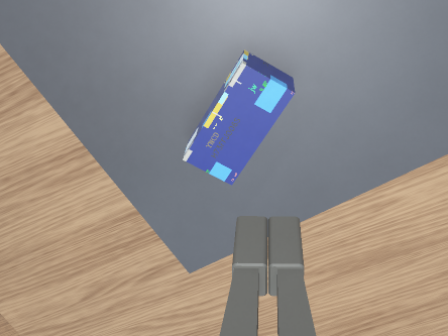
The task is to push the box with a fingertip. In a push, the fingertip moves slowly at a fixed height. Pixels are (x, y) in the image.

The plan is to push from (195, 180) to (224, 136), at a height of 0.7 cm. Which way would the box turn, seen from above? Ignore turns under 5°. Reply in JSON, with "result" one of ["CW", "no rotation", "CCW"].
{"result": "no rotation"}
